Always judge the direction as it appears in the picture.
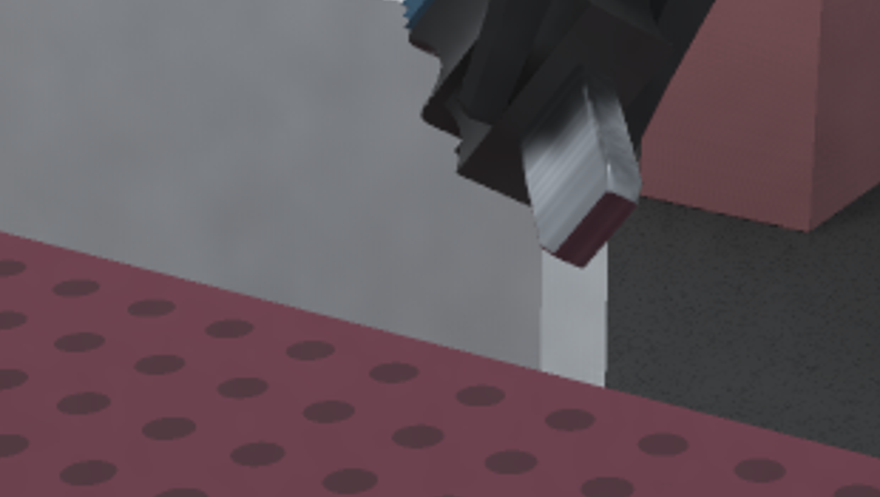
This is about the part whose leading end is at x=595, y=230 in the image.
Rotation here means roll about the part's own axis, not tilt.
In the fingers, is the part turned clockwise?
Yes
